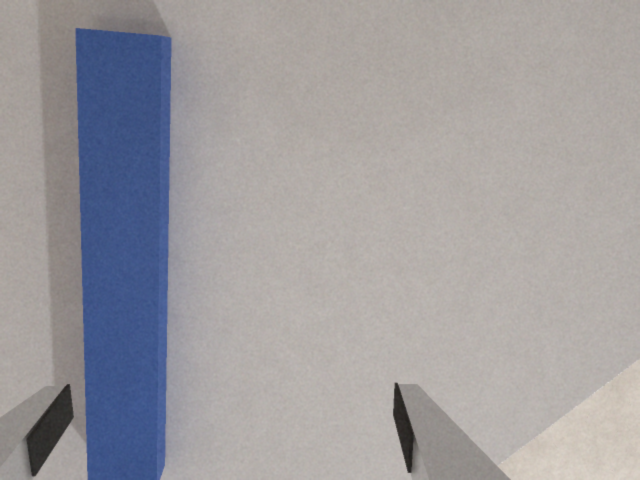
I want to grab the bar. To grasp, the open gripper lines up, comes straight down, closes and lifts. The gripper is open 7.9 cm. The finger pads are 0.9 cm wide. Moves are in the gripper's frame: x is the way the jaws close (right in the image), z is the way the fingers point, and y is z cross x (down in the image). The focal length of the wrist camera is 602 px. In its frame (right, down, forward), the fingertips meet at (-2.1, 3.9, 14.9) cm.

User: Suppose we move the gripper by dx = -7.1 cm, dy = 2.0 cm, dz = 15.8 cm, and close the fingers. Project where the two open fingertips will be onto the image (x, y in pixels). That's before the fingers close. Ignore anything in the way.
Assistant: (48, 268) and (206, 268)

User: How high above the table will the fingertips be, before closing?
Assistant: 1.4 cm

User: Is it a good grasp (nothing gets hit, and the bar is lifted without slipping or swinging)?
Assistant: Yes

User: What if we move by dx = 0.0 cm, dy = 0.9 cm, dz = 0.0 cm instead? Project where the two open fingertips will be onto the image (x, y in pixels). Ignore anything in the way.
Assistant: (76, 432) and (392, 430)

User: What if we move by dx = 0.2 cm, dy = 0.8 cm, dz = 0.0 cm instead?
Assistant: (85, 429) and (401, 427)

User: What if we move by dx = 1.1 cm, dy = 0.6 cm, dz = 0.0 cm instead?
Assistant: (119, 422) and (435, 419)

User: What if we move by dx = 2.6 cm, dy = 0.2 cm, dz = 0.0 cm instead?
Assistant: (178, 406) and (495, 404)

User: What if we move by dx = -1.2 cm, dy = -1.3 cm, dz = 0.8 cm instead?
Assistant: (30, 336) and (345, 335)
